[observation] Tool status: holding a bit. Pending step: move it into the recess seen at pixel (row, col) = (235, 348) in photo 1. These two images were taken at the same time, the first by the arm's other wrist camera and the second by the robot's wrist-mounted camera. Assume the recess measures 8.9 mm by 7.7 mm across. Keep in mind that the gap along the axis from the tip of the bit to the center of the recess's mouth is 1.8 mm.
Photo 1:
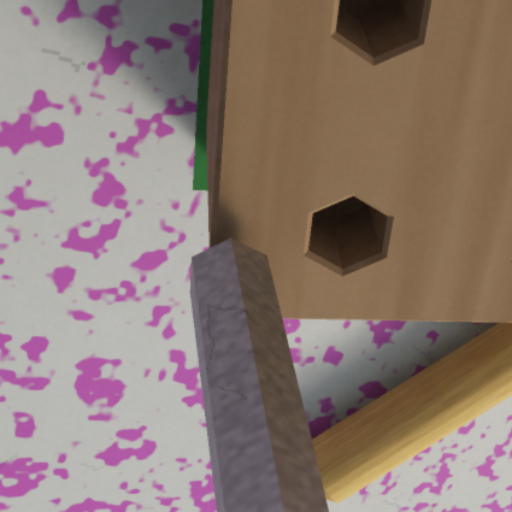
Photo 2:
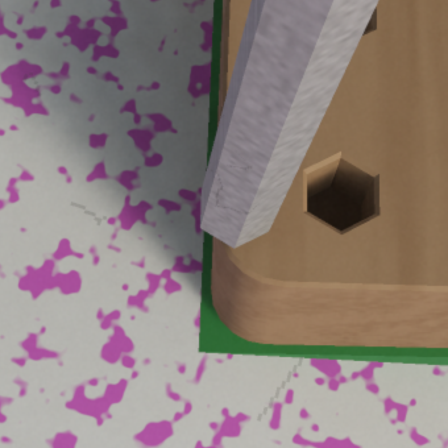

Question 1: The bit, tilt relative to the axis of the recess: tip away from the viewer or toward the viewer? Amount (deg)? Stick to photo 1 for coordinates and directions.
toward, 1 deg

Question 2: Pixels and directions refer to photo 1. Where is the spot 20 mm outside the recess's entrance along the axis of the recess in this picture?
(379, 362)

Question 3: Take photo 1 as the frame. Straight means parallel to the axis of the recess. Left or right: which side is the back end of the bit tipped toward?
Right

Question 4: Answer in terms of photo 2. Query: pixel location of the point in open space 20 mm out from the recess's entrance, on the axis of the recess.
(369, 120)

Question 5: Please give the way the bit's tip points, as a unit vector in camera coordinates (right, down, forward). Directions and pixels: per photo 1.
[-0.24, -0.53, 0.81]

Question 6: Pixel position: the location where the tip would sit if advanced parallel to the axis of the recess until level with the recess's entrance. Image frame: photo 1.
(227, 261)

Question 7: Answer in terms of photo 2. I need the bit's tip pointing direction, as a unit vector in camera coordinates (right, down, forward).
[-0.23, 0.35, 0.91]

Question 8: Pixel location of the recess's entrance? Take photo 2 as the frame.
(341, 192)

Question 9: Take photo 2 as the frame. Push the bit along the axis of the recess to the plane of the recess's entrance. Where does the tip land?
(233, 217)

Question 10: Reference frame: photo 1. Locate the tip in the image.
(227, 271)

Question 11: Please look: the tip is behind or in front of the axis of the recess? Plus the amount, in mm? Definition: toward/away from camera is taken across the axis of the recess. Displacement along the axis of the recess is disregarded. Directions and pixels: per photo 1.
behind, 1 mm

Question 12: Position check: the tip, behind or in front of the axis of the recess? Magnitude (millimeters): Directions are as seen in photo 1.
behind, 1 mm

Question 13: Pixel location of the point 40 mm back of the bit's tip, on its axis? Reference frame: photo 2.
(297, 40)

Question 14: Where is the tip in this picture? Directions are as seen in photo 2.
(234, 212)

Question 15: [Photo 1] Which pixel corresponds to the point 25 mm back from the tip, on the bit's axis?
(260, 451)

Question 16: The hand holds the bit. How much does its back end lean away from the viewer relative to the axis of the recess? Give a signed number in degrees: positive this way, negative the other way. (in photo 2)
1

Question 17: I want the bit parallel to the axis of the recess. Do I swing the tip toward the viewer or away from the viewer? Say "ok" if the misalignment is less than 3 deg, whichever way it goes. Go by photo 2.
ok

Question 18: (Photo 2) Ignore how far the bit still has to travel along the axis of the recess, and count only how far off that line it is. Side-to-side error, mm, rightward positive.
-11 mm
